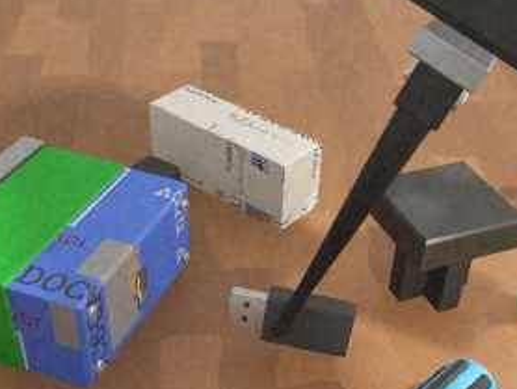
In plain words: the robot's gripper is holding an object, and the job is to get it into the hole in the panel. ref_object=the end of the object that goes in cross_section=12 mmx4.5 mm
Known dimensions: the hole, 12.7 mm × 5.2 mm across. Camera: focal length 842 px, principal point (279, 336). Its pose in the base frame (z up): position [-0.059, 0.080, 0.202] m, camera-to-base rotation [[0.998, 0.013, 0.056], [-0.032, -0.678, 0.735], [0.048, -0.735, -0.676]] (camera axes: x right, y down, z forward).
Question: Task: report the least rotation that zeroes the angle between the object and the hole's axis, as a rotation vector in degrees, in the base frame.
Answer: [-2, -5, -12]
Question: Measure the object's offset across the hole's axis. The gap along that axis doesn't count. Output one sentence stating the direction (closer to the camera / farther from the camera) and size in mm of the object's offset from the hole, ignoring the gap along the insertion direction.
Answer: The object is 3 mm farther from the camera.
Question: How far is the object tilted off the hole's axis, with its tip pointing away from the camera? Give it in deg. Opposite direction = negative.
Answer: -12
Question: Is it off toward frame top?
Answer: Yes
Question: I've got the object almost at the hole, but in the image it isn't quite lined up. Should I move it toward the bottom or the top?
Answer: bottom
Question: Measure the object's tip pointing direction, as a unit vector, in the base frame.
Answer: [-0.98, 0.19, 0.09]
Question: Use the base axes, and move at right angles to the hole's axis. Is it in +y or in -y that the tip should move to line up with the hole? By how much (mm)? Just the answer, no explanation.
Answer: -y, 4 mm
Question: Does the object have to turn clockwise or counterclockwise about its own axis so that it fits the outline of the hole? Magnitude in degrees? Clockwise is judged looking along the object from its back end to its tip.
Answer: Counterclockwise, 15°
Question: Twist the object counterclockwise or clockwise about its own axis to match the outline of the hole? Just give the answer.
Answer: Counterclockwise
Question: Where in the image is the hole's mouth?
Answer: (142, 288)
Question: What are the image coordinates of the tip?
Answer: (229, 305)
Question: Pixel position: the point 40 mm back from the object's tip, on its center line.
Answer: (350, 330)
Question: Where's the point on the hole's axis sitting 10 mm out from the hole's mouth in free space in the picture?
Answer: (169, 296)
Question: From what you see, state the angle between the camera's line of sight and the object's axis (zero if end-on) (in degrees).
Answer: 85°
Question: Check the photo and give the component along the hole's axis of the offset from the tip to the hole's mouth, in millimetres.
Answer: 30 mm
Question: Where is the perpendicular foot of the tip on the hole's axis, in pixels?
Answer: (224, 312)
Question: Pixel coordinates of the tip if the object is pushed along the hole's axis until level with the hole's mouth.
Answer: (147, 281)
